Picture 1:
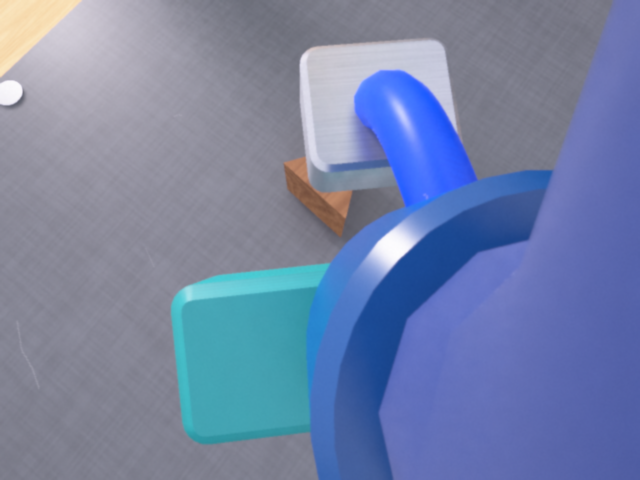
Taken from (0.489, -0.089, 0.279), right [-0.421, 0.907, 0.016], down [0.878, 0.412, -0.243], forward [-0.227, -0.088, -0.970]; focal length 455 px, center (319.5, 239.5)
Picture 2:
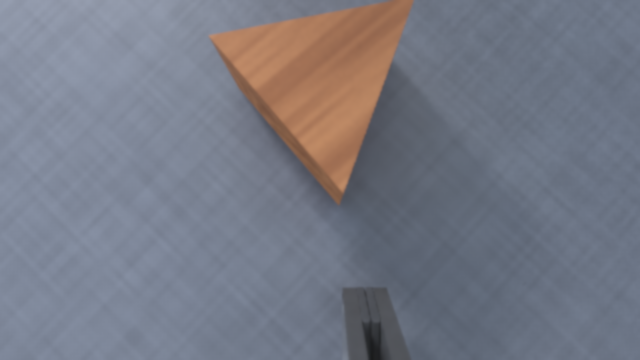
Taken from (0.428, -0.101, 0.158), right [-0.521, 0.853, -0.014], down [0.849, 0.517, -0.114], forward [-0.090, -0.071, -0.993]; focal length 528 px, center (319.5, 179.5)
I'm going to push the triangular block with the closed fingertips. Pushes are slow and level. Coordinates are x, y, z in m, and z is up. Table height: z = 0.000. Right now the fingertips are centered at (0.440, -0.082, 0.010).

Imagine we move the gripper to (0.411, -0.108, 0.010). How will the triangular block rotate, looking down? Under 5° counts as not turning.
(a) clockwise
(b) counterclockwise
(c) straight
c
